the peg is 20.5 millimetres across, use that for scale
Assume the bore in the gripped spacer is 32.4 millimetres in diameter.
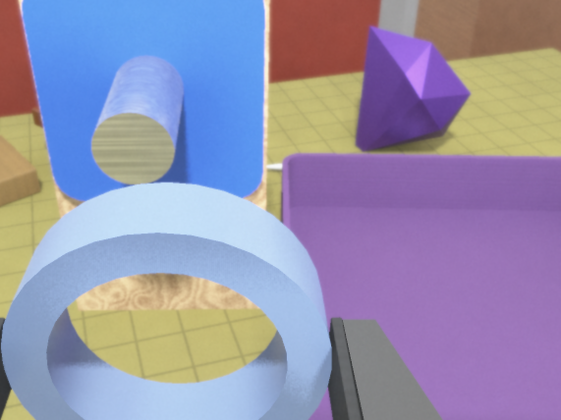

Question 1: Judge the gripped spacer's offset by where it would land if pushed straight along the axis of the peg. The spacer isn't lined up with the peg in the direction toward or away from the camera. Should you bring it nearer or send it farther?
Farther

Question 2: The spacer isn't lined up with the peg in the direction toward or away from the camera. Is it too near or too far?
Too near

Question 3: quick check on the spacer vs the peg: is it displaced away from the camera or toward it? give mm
toward the camera, 14.3 mm

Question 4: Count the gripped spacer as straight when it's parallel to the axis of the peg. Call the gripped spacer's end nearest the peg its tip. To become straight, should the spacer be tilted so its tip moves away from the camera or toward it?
It should be tilted so its tip moves toward the camera.

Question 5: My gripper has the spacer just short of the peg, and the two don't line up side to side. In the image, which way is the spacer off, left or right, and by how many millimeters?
Right, 13.2 mm

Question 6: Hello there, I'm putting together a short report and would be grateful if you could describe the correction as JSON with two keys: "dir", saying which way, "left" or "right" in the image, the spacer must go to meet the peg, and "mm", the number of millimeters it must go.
{"dir": "left", "mm": 13.2}

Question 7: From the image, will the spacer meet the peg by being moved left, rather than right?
Yes
